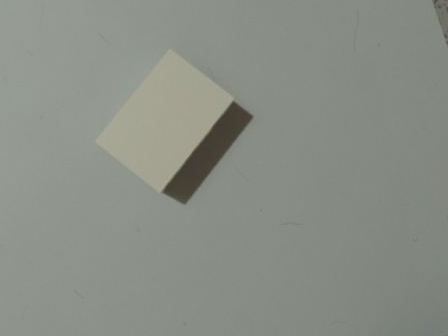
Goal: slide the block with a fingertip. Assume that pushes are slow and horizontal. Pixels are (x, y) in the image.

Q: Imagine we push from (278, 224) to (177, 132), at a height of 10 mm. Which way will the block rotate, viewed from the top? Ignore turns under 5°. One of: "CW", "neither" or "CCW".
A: neither
